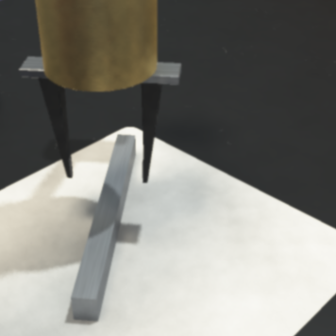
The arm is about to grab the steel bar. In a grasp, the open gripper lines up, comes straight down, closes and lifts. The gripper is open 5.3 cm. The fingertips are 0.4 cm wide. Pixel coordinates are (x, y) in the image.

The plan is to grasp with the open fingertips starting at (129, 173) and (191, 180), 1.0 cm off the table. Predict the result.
A finger hits the steel bar on the way in.
